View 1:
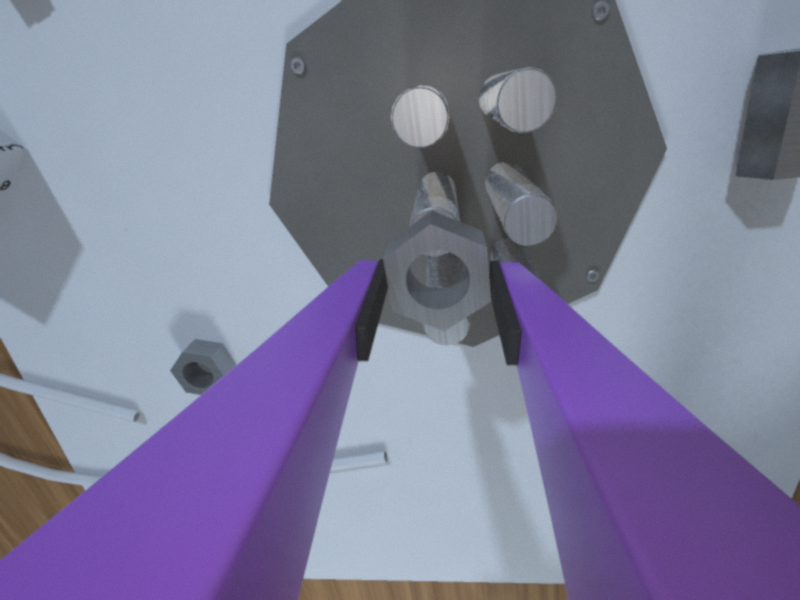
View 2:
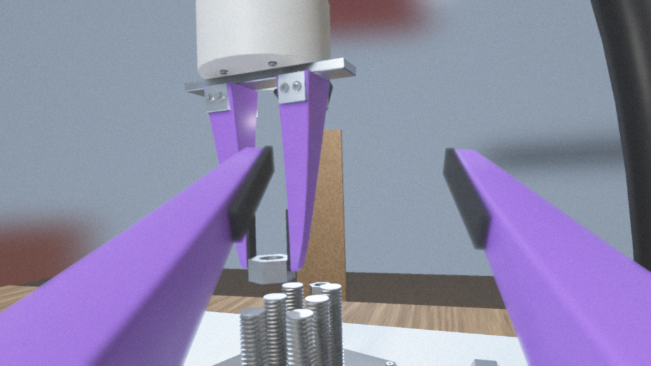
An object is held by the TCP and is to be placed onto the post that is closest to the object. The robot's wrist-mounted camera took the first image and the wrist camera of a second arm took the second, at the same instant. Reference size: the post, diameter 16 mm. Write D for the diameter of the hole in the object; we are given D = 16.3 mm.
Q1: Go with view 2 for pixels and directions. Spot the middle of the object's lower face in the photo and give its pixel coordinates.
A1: [272, 279]

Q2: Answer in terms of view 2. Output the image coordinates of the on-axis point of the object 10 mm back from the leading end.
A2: [271, 263]

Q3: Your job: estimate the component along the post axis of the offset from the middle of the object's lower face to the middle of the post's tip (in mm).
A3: 11.9 mm

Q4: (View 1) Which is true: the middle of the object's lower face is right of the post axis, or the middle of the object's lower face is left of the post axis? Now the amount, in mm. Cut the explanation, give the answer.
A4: right, 1.3 mm

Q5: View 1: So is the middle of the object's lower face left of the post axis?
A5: no

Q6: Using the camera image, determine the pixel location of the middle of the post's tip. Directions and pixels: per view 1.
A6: [434, 232]

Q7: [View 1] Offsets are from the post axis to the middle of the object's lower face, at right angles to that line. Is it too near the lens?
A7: No

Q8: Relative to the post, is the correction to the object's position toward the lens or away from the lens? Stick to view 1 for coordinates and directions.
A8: Toward the lens

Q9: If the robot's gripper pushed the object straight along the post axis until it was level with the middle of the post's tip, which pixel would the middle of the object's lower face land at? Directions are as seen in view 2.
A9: [272, 298]

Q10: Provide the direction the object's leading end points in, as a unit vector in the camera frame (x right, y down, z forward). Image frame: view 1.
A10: [0.07, -0.44, 0.90]

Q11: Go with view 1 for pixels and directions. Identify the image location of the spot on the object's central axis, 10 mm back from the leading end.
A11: [437, 275]

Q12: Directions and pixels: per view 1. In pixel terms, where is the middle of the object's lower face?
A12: [438, 261]

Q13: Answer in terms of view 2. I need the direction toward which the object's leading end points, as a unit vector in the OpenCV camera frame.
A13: [0.03, 1.00, 0.00]

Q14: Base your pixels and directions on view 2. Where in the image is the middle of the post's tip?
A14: [275, 296]

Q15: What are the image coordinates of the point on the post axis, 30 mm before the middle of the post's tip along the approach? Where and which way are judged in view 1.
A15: [432, 269]

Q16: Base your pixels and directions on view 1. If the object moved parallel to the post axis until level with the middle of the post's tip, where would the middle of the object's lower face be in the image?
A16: [438, 247]
